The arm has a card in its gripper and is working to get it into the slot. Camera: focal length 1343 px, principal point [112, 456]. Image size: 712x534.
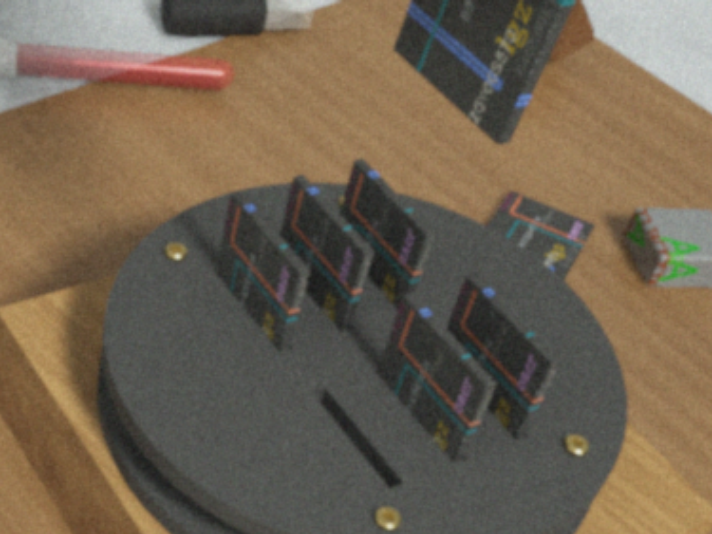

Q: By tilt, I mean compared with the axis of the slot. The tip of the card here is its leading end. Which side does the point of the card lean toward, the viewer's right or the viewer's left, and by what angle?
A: The viewer's left, 4.3°
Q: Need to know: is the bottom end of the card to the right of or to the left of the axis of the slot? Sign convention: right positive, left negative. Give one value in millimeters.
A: -3.1
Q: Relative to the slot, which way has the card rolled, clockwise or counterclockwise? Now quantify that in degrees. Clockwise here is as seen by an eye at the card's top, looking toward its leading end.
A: 0.3° clockwise
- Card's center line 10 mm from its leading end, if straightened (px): [469, 30]
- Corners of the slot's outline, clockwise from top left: [311, 391], [324, 387], [403, 483], [389, 488]
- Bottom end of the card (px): [448, 95]
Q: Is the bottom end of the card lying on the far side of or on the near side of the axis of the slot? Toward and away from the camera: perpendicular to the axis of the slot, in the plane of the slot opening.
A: Near side
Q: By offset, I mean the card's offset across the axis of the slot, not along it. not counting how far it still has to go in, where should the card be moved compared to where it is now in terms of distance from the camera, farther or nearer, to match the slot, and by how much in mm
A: farther, 3.0 mm
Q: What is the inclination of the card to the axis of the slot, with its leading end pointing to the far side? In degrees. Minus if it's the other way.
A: -5.4
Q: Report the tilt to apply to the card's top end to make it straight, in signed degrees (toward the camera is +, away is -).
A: +5.4°
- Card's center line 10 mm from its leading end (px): [476, 29]
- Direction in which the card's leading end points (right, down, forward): [-0.19, 0.69, 0.70]
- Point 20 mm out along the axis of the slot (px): [383, 356]
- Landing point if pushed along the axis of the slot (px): [335, 442]
